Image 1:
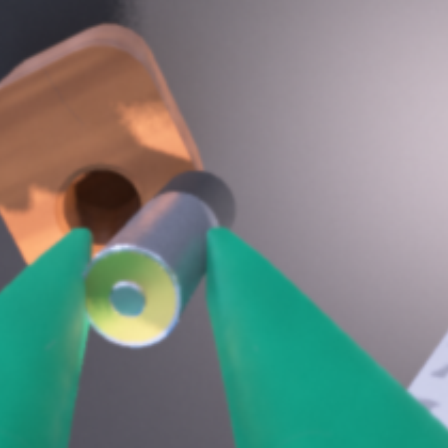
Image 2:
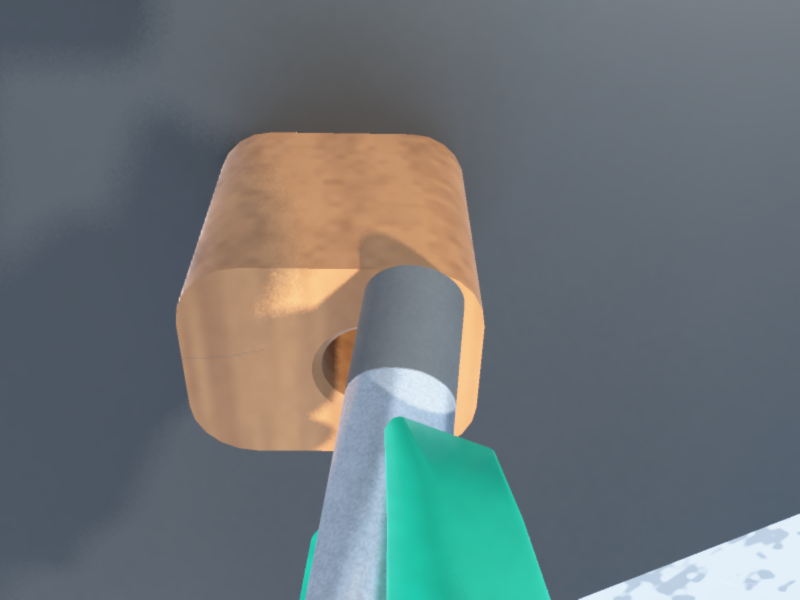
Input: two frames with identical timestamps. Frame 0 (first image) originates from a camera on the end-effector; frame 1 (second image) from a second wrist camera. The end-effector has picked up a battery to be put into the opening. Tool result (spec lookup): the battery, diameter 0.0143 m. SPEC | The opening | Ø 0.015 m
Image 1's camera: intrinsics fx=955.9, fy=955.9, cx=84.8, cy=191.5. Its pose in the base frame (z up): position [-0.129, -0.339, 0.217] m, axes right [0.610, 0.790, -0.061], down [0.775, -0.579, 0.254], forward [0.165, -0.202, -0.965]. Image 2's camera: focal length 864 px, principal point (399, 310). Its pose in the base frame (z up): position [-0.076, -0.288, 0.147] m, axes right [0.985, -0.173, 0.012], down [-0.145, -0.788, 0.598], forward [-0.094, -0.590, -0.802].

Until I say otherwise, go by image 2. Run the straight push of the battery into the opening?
Not yet. Swing the battery's tail end 7° right and 12° towards the camera, pivoting on its leading end. Shift the battery 7 mm left and 16 mm away from the camera. Then slide it straight in.
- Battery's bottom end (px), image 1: (197, 207)
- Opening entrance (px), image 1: (101, 209)
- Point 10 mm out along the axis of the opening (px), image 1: (99, 225)
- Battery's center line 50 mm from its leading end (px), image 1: (129, 297)
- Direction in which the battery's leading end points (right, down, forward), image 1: [0.29, -0.23, 0.93]
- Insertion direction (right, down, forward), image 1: [0.06, -0.25, 0.97]
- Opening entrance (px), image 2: (369, 371)
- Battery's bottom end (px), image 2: (414, 298)
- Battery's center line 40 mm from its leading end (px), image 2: (377, 563)
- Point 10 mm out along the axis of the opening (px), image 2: (368, 416)
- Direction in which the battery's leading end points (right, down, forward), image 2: [0.11, -0.74, 0.66]
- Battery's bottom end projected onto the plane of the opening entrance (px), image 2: (413, 284)
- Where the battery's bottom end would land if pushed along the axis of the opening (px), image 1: (196, 202)
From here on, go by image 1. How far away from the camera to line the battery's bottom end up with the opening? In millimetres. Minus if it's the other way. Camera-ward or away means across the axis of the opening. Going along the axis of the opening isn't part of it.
1
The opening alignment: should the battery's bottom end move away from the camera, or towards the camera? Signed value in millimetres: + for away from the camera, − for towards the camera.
1
